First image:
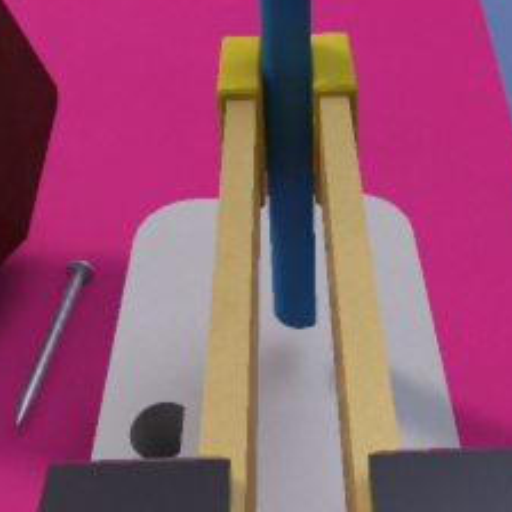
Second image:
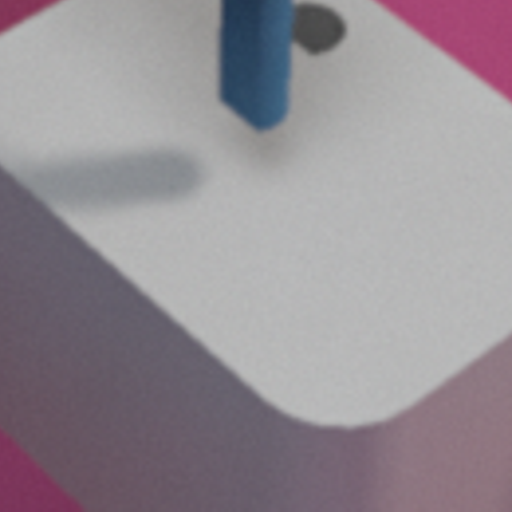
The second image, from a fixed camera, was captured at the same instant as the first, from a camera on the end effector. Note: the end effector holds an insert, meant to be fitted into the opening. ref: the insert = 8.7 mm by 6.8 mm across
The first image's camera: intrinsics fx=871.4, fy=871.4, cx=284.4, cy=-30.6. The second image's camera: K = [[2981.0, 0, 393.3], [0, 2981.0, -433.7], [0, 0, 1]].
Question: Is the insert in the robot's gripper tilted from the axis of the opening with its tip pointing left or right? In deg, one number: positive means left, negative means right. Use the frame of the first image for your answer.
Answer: 0.0

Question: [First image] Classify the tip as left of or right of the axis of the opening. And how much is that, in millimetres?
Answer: Right, 22.9 mm

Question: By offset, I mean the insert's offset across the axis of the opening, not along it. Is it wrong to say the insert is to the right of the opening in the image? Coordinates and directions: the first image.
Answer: No

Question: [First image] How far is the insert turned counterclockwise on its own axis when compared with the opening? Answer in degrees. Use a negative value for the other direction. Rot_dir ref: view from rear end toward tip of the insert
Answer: -0.2

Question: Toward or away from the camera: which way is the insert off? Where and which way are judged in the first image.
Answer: Away from the camera

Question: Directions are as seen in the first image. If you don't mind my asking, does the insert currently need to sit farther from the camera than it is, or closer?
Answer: closer
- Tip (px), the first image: (300, 308)
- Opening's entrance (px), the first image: (162, 430)
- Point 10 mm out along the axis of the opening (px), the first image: (156, 383)
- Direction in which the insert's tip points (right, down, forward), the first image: [0.03, 0.91, 0.42]
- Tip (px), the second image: (253, 107)
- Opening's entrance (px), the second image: (307, 28)
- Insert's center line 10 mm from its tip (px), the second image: (254, 45)
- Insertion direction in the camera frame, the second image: [-0.05, 0.83, 0.55]
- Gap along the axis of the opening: 9.7 mm
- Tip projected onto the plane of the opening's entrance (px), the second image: (251, 165)
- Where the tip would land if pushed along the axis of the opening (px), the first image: (301, 351)

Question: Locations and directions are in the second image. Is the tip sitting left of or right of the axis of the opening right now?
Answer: Left

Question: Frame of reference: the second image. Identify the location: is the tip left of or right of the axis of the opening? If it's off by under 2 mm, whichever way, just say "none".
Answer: Left
